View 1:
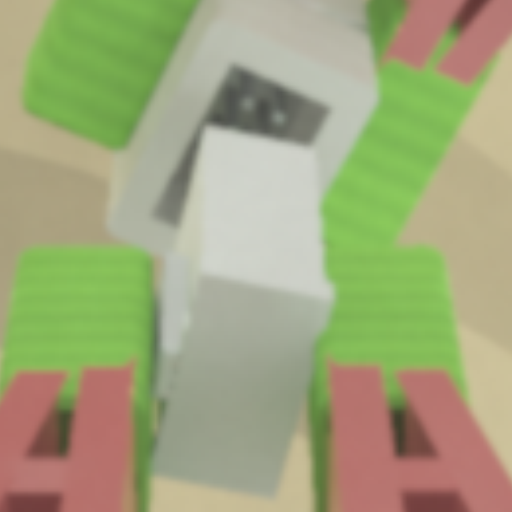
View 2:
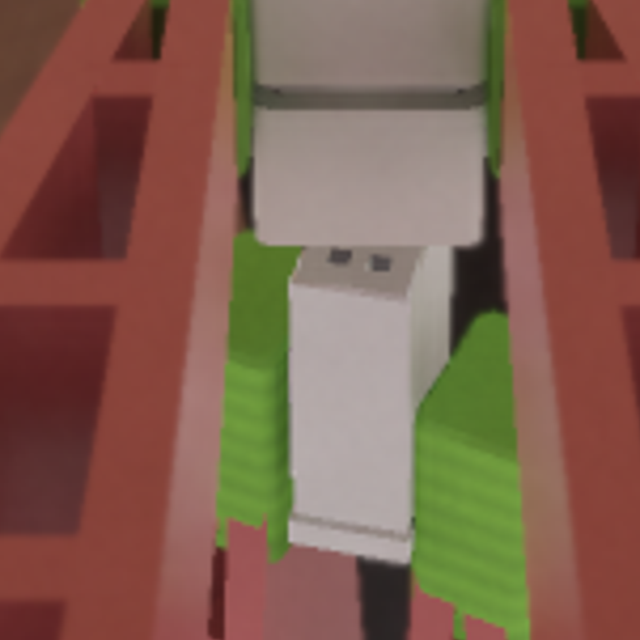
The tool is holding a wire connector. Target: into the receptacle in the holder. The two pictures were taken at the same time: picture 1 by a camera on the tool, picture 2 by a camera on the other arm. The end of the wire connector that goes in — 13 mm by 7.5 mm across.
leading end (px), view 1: [238, 220]
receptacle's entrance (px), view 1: [239, 163]
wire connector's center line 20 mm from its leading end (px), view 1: [238, 370]
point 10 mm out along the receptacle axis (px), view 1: [240, 228]
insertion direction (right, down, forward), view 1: [0.01, -0.51, 0.86]
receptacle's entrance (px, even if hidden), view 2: [368, 142]
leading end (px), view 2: [373, 220]
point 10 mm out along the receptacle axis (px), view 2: [368, 267]
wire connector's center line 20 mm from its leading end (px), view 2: [373, 448]
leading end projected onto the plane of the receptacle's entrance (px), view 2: [373, 133]
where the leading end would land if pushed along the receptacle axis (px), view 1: [238, 175]

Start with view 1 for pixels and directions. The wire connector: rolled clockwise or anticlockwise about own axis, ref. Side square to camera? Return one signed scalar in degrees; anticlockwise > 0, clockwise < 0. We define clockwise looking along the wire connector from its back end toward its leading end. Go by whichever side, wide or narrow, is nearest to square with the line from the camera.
-13

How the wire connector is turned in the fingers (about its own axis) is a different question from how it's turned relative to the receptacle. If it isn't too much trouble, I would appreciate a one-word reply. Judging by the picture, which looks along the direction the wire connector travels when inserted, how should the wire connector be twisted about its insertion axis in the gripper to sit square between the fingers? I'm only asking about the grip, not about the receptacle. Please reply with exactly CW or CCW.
CCW

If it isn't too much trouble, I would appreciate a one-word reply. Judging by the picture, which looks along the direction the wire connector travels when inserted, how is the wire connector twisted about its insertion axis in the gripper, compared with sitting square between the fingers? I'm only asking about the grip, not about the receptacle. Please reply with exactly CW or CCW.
CW

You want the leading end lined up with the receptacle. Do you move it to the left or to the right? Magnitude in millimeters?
right, 0.1 mm

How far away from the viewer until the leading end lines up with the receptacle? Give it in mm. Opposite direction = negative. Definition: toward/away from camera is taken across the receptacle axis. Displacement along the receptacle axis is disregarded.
-0.9

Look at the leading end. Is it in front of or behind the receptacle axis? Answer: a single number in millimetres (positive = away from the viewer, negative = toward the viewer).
+0.9

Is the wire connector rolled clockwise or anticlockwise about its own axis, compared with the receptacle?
anticlockwise
